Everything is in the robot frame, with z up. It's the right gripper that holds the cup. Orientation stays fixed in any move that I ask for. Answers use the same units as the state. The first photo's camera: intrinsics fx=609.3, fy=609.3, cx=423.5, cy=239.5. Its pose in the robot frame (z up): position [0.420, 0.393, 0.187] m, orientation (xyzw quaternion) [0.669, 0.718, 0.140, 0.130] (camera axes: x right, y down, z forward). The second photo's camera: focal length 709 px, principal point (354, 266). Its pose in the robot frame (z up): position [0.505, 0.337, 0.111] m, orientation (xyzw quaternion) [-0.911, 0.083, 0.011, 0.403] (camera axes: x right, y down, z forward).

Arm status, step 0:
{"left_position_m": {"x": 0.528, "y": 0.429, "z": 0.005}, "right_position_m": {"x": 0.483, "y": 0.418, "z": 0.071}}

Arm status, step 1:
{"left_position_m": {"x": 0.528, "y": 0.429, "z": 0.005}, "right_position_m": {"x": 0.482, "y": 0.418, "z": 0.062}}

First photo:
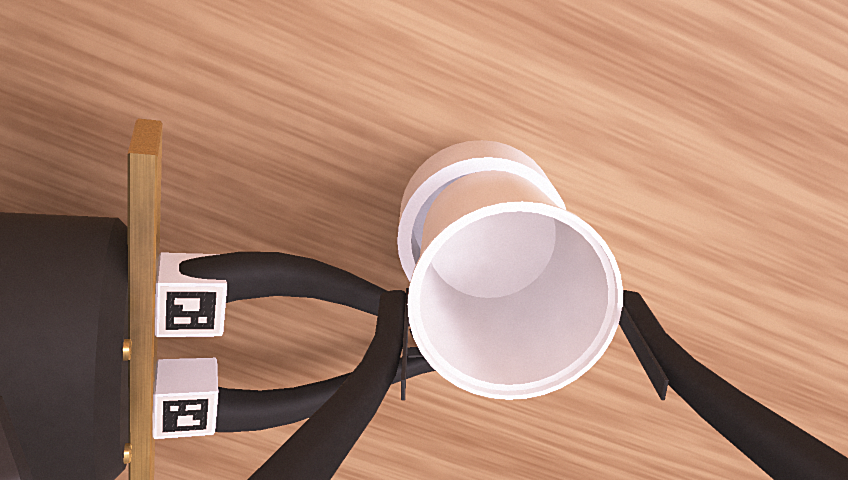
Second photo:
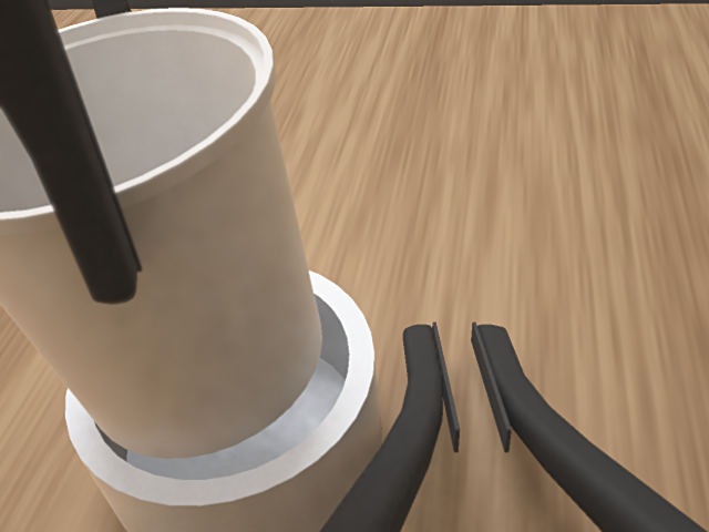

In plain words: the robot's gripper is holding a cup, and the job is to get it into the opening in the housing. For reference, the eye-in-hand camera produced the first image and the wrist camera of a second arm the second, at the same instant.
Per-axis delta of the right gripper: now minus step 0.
{"x": -0.001, "y": 0.000, "z": -0.009}

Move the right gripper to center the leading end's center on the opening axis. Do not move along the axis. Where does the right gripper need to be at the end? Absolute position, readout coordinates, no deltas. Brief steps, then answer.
Now at {"x": 0.482, "y": 0.418, "z": 0.062}
Move by {"x": 0.002, "y": -0.001, "z": 0.000}
x: 0.482 + 0.002 = 0.484
y: 0.418 - 0.001 = 0.417
z: 0.062 + 0.000 = 0.062
So: {"x": 0.484, "y": 0.417, "z": 0.062}
